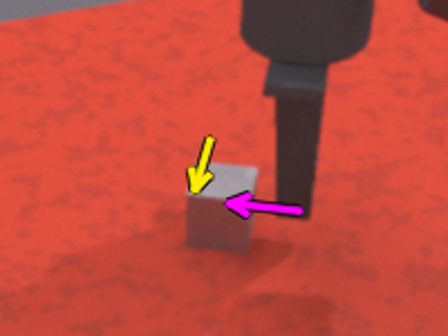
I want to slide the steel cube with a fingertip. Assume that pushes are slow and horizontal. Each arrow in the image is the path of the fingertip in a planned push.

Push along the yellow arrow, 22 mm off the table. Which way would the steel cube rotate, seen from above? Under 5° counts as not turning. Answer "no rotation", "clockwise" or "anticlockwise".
anticlockwise
